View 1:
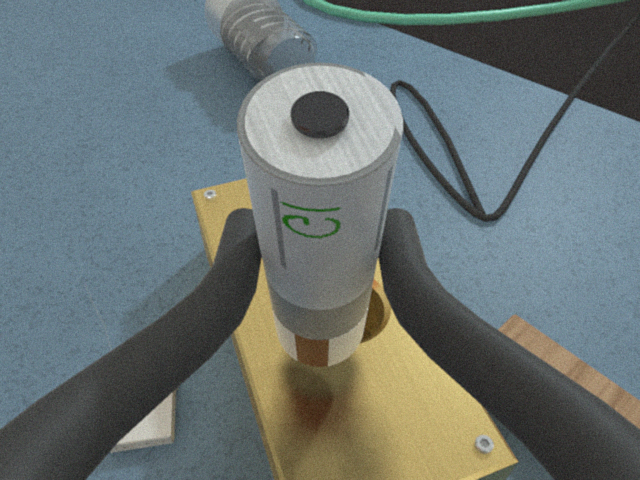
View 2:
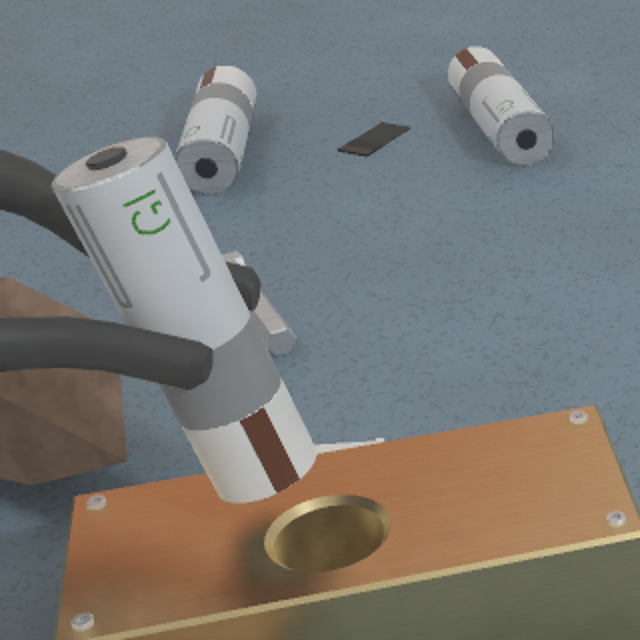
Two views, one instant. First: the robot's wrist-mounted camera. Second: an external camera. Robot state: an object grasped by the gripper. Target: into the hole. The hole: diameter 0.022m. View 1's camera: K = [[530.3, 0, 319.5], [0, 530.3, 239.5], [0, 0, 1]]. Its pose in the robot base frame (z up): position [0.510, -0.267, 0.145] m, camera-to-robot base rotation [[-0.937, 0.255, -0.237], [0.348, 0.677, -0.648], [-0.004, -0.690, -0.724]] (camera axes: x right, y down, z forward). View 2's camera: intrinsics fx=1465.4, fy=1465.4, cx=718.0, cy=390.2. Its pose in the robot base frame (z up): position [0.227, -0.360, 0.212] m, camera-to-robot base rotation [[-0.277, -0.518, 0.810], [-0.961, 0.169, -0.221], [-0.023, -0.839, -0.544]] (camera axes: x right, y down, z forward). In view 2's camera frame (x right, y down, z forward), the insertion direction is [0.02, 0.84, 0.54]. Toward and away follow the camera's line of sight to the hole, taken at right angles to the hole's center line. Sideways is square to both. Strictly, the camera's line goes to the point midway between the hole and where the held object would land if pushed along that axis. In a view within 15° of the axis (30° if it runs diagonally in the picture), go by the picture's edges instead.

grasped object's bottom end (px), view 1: (320, 324)
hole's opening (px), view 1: (344, 305)
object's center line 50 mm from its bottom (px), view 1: (320, 207)
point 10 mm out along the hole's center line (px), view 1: (345, 282)
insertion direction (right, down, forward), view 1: [0.00, 0.69, 0.72]
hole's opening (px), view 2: (328, 532)
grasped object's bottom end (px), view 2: (267, 472)
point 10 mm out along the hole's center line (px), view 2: (319, 492)
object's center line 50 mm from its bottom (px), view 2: (158, 258)
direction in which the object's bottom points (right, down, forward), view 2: [0.25, 0.82, 0.52]
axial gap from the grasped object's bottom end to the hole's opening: 10 mm
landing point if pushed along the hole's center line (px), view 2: (276, 510)
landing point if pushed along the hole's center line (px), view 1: (320, 346)
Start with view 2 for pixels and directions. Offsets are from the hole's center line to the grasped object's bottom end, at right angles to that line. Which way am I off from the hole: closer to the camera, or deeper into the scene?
Deeper into the scene.
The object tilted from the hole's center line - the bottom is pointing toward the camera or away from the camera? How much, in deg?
toward, 5.4°
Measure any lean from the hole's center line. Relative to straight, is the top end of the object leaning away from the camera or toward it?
It leans 5.4 degrees away from the camera.
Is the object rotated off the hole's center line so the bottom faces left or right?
right
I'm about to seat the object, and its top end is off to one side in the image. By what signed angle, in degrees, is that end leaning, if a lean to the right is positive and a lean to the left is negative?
-11.9°
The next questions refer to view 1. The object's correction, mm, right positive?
6 mm
